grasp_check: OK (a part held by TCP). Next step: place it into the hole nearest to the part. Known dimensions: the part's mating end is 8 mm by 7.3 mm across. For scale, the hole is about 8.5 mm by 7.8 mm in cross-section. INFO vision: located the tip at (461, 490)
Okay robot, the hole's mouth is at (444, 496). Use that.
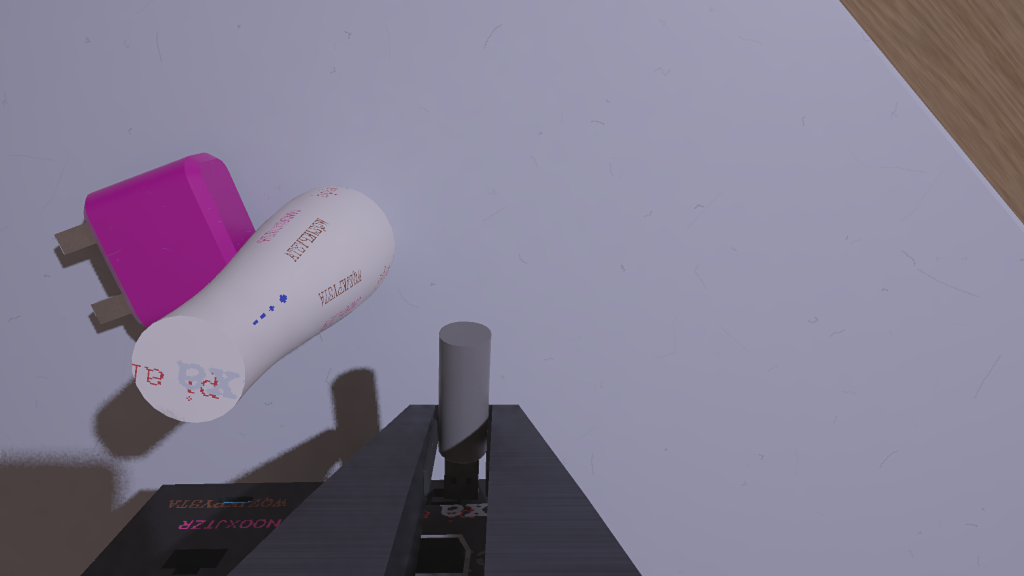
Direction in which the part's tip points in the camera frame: [-0.05, 0.91, 0.41]
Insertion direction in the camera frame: [0.03, 0.97, 0.26]
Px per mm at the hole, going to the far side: 2.1
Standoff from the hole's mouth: 3 mm
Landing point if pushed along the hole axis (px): (462, 499)
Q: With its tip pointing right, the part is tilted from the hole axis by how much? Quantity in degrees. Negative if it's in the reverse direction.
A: -3
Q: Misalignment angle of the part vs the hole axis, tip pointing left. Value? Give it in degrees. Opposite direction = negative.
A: 3
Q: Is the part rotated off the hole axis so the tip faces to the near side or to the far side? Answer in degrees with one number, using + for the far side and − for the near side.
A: 10
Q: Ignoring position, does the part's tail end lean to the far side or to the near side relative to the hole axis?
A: Near side
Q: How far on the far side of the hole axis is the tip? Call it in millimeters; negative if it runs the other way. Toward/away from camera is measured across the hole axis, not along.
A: -2
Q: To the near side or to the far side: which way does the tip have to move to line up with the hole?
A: Far side
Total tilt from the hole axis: 10 deg
